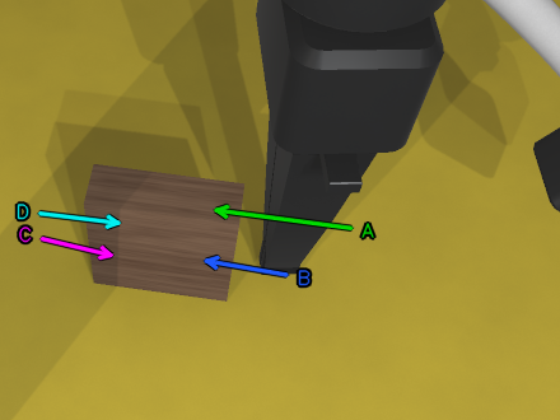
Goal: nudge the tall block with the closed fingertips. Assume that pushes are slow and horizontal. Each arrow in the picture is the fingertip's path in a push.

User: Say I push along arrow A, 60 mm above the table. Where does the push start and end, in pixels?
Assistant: From [350, 228] to [216, 210]

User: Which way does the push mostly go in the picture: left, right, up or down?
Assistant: left

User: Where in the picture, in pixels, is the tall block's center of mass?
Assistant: [164, 236]

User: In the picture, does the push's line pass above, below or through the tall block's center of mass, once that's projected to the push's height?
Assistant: Through it

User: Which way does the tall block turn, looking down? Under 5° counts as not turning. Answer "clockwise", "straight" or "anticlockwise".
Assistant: straight
